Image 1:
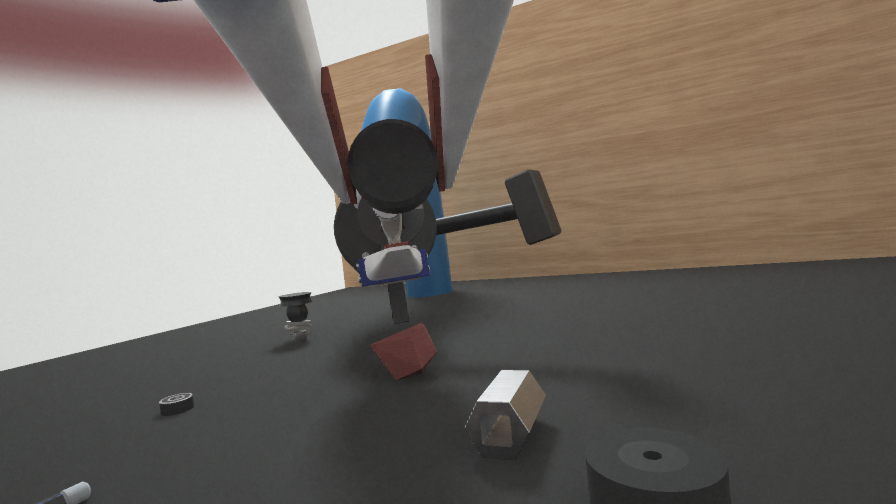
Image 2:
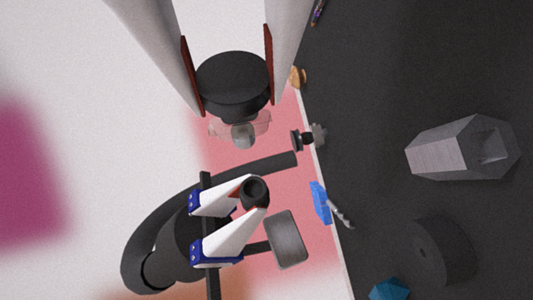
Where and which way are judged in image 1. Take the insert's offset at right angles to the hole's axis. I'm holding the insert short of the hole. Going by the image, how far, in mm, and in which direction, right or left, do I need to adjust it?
5 mm, right

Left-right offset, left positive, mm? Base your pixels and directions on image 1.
5 mm
